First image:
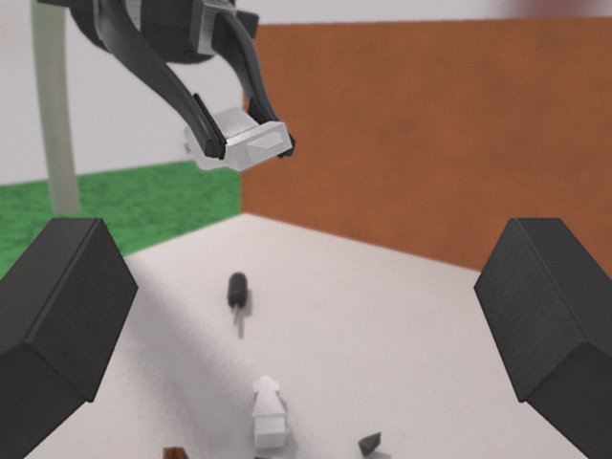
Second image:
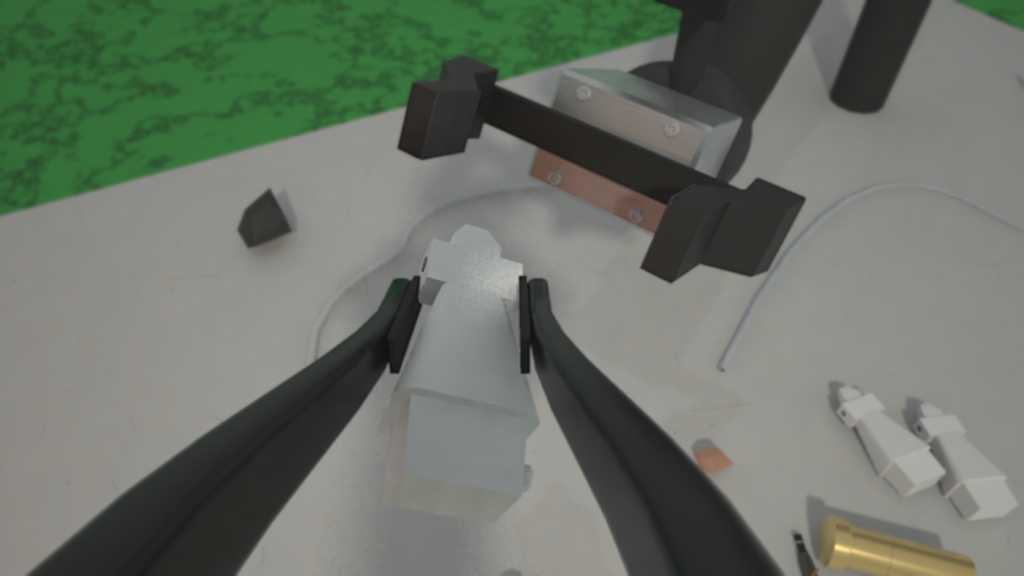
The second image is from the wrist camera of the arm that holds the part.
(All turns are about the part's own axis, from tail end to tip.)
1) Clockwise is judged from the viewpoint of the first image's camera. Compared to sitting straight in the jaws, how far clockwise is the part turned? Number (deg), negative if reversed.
-22

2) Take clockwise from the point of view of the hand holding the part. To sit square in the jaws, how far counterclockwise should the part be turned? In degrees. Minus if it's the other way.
+22

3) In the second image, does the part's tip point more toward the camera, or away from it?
Away
